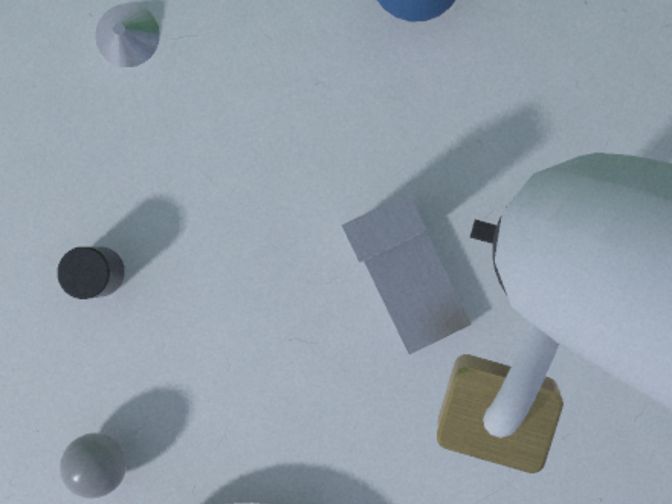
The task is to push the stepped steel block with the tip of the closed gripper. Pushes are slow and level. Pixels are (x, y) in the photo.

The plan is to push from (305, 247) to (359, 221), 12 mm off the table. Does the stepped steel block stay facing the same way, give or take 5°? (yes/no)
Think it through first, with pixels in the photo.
In the photo, it goes mostly right.
The center of mass is at (396, 250).
The push's line passes above the center of mass.
Pushing right, above the center of mass, turns it clockwise.
Answer: no
